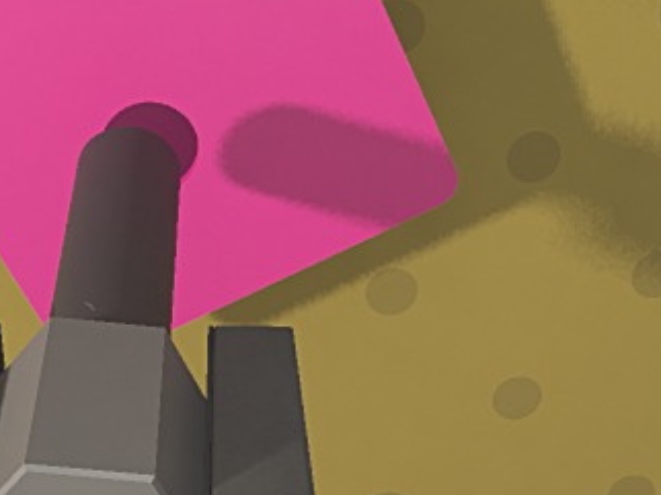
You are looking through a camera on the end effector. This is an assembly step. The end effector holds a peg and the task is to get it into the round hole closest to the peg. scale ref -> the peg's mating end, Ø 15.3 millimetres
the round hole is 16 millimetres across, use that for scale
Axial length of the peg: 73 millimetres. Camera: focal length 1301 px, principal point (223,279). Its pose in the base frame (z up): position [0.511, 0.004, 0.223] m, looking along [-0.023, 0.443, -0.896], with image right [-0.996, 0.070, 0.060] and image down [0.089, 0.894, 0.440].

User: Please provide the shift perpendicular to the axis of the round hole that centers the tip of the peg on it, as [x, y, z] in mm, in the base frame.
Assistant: [-2.9, 3.5, 0.0]
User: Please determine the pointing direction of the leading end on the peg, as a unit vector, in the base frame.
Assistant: [-0.08, -0.18, -0.98]
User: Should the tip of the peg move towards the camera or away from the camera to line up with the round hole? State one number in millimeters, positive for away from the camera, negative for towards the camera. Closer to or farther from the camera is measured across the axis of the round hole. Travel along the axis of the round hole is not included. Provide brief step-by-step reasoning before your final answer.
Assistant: Leading end at (129,171), round hole at (149,149)
Gap along the axis ≈ 18.0 mm
Pushed straight in, it lands at (129,130)
Its miss has a component of 19.2 px towards the camera
Scale that way ≈ 5.9 px/mm
Offset = 19.2 / 5.9 = 3.3 mm
=> +3.3
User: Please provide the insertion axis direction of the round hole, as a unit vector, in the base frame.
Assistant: [0.00, 0.00, -1.00]
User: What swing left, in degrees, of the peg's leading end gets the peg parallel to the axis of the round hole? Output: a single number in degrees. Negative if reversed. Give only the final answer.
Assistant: +4
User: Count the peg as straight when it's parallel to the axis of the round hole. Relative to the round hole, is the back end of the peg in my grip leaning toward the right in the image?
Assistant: No
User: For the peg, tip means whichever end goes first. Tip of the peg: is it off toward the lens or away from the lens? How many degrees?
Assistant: Toward the lens, 11°
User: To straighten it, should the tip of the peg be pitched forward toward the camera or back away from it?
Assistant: The tip should be pitched back away from the camera.
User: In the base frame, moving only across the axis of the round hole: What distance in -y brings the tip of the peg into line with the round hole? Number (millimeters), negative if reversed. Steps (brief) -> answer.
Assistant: Move right ≈ 3.2 mm, along [-1.00, 0.09, 0.00]
Move away from the camera ≈ 3.2 mm, along [0.09, 1.00, 0.00]
y: 3.2 × 0.09 + 3.2 × 1.0 = 3.5 mm
=> -3.5
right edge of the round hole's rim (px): (199,149)
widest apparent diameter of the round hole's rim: 99 px
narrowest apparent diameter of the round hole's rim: 93 px
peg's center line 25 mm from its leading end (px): (116,272)
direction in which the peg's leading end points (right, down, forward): [0.01, -0.60, 0.80]
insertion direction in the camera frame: [-0.06, -0.44, 0.90]
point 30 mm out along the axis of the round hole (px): (151,224)
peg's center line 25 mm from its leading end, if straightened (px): (128,241)
